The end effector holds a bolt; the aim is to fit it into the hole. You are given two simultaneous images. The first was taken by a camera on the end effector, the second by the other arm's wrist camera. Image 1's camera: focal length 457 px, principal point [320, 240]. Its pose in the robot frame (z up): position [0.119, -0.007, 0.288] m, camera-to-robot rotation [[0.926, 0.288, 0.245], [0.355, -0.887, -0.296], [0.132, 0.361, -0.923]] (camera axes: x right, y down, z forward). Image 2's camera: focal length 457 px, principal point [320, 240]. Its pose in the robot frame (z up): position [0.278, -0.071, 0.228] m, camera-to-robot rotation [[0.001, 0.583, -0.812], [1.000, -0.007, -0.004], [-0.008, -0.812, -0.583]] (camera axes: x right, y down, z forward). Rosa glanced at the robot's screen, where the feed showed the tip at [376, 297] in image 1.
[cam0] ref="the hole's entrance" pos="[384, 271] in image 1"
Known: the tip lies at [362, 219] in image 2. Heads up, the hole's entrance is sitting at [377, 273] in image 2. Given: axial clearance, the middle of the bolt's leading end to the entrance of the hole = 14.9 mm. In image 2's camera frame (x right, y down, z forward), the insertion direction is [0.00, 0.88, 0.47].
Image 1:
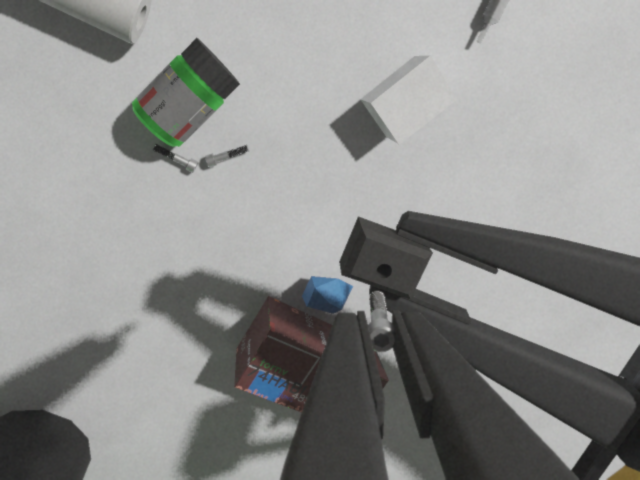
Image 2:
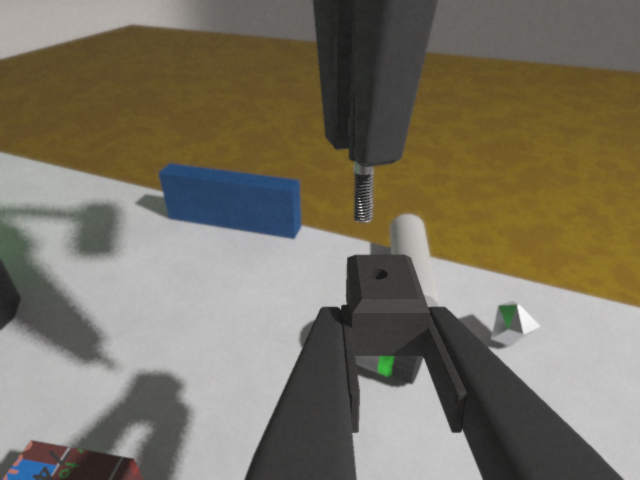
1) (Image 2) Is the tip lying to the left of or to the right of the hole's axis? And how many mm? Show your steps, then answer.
Tip at [362, 219], hole at [377, 273]
Gap along the axis ≈ 14.9 mm
Pushed straight in, it lands at [360, 267]
Its miss has a component of 17.6 px to the left
Scale that way ≈ 3.66 px/mm
Offset = 17.6 / 3.66 = 4.8 mm
=> Left, 4.8 mm
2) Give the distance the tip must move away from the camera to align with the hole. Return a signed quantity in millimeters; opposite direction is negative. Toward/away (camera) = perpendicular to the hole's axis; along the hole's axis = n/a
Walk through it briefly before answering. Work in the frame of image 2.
Image 2: tip at [362, 219], hole at [377, 273]
Image 1: tip at [376, 297], hole at [384, 271]
Let g be the gap along the axis, d the offset away from image 2's camera, and s the offset to the right in image 2
s ≈ -4.8 mm
In image 2 it looks 13.9 mm out along the axis: 0.85 g + 0.53 d + 0.01 s = 13.9
In image 1 it looks 7.1 mm out along the axis: 0.4 g - 0.7 d - 0.59 s = 7.1
Solving: g = 14.9 mm, d = 2.4 mm
=> -2.4
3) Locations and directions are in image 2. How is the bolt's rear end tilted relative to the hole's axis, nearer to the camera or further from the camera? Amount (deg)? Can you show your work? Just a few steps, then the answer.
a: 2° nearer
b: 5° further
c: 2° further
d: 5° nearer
Tip at [362, 219]
10 mm back along its center line: [363, 182]
If it were straight, that would be at [364, 183]
The difference has a component of 1.2 px further from the camera
At about 1.44 px/mm, that's 1.2 / 1.44 = 0.8 mm
Its rear end leans asin(0.8 / 10) = 5° that way, so its tip points nearer to the camera
=> b
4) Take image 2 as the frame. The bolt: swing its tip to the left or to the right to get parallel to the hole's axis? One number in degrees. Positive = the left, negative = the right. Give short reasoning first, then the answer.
Tip at [362, 219]
10 mm back along its center line: [363, 182]
If it were straight, that would be at [364, 183]
The difference has a component of 1.2 px to the left
At about 3.97 px/mm, that's 1.2 / 3.97 = 0.3 mm
Its rear end leans asin(0.3 / 10) = 2° that way, so its tip points to the right
=> 2
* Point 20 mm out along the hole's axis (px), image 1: [393, 295]
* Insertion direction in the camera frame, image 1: [-0.01, -0.31, 0.95]
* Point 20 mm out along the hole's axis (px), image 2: [382, 206]
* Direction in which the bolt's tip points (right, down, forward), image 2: [0.02, 0.92, 0.40]
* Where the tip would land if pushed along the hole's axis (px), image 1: [371, 279]
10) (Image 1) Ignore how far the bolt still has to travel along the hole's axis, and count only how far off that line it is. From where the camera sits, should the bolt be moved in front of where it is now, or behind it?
in front
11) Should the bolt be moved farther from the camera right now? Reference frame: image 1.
No
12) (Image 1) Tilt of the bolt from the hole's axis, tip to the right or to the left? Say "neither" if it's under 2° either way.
Right
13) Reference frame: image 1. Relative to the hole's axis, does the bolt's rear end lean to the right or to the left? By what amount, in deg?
Left, 4°
